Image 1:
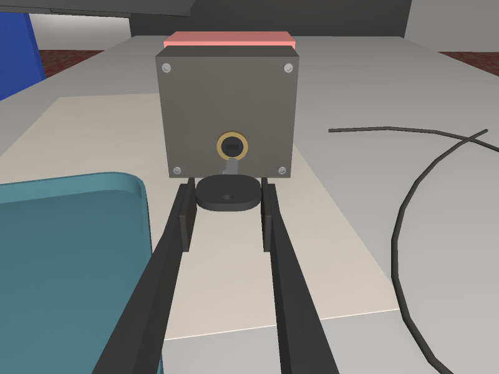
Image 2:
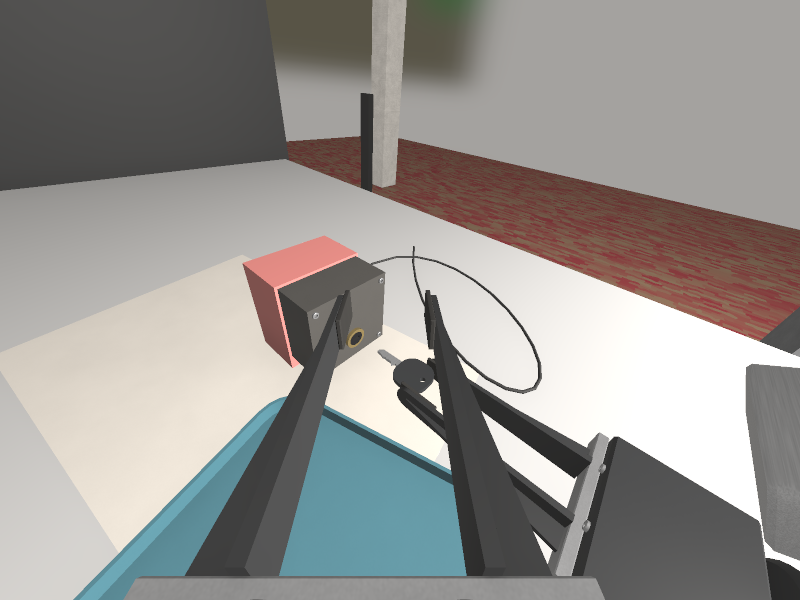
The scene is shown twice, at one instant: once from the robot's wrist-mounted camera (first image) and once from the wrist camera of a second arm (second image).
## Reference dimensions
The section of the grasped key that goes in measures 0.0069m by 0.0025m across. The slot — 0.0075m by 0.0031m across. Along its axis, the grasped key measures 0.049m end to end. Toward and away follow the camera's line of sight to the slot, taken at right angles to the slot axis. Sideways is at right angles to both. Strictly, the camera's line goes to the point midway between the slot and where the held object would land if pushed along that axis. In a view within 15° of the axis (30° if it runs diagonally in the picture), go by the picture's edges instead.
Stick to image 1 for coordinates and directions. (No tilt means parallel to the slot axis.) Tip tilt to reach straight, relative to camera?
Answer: 3° toward the camera.

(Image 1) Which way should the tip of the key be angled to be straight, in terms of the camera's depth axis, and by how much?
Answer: Toward the camera, 3°

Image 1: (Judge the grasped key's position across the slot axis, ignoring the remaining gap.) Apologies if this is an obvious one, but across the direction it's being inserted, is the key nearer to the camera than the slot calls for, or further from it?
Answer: nearer
